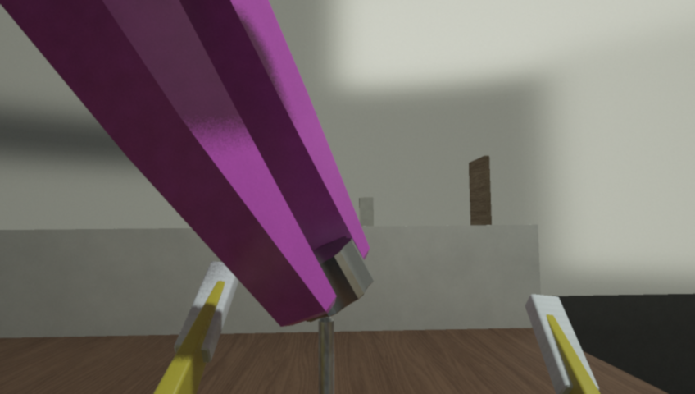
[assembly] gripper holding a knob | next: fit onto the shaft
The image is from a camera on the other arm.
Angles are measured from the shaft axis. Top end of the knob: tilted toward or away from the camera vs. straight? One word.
toward
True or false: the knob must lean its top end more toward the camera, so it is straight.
False
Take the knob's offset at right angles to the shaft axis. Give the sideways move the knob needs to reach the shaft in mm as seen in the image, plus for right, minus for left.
-4.1 mm
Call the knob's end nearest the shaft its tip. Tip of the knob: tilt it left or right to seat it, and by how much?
Left by 29°
